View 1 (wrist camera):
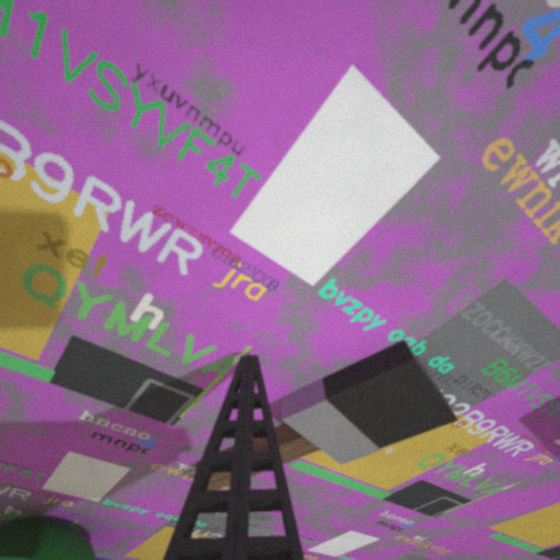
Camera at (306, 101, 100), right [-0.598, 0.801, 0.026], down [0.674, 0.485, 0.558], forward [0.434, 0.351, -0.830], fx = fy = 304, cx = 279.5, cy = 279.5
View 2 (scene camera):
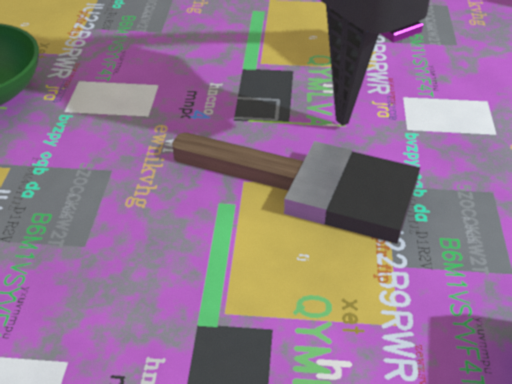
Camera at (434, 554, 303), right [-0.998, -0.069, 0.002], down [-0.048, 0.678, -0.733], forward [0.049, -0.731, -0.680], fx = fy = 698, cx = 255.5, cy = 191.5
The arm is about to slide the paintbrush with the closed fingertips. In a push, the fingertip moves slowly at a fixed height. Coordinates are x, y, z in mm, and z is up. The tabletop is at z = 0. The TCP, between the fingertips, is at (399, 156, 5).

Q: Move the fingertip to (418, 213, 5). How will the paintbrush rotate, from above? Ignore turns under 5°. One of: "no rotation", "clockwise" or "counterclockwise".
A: no rotation

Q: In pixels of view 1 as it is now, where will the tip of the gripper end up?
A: (316, 419)
